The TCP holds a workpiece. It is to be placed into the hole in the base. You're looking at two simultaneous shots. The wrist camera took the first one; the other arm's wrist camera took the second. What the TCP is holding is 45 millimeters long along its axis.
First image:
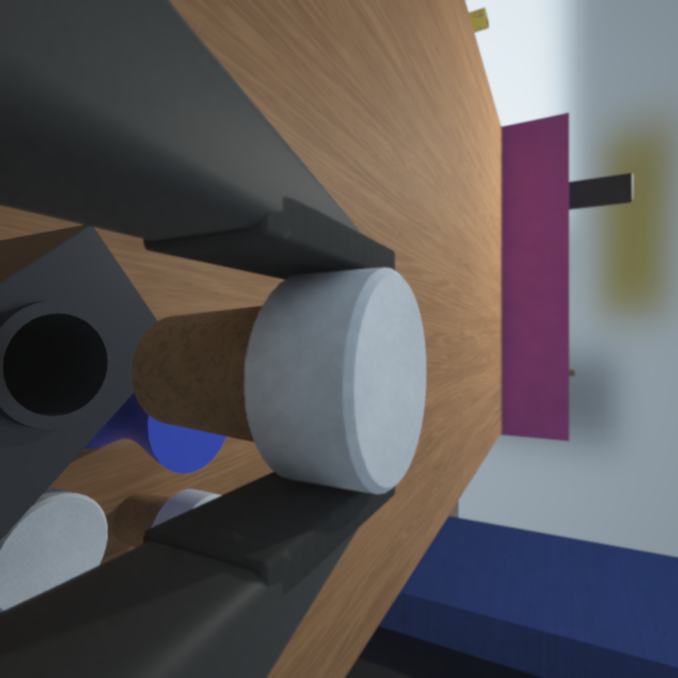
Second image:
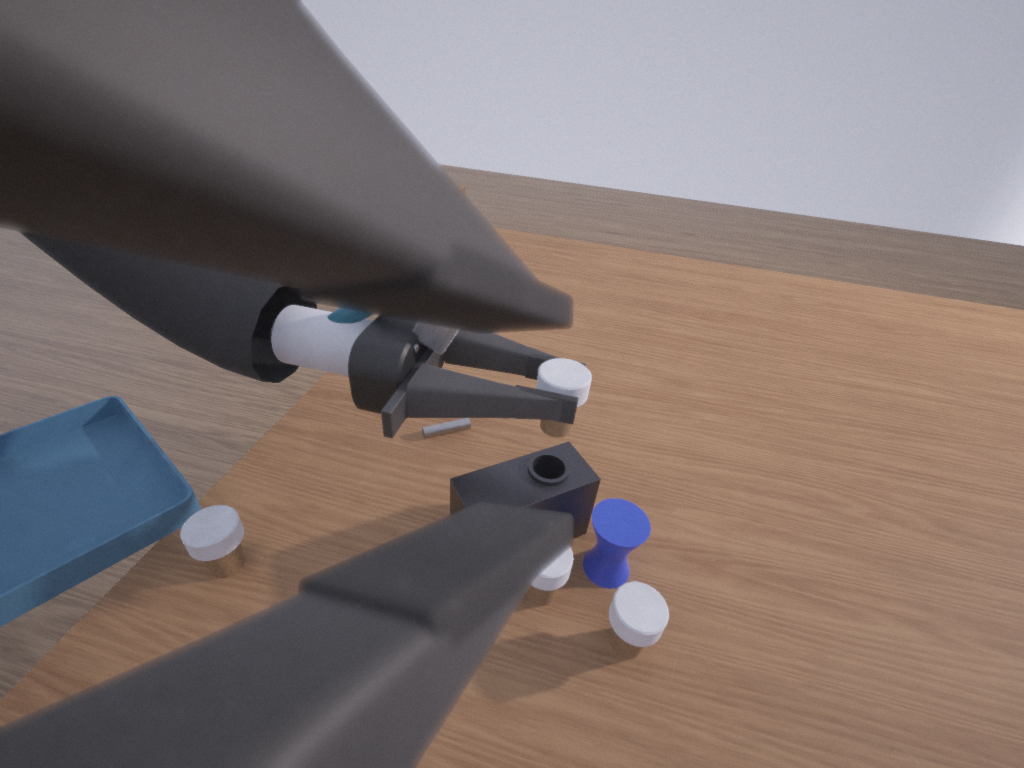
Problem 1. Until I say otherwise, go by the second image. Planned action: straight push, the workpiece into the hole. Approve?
Yes. It's lined up and straight, so push it straight in.
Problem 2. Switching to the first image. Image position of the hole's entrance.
(60, 364)
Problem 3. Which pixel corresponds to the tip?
(178, 369)
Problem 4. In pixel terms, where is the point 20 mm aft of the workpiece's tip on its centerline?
(262, 373)
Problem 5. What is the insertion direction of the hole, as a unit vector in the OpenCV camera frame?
[-0.89, 0.00, 0.45]
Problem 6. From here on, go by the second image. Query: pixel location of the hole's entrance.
(548, 466)
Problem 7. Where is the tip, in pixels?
(555, 426)
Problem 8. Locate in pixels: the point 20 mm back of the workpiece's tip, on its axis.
(559, 403)
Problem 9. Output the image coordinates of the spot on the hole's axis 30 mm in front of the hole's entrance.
(554, 435)
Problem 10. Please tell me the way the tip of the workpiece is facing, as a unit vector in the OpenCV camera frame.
[-0.08, 0.80, 0.59]
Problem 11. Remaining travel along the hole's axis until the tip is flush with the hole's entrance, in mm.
37.9 mm
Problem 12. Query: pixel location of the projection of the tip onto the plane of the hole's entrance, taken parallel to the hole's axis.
(548, 466)
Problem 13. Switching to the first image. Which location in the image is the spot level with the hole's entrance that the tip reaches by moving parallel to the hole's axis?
(60, 364)
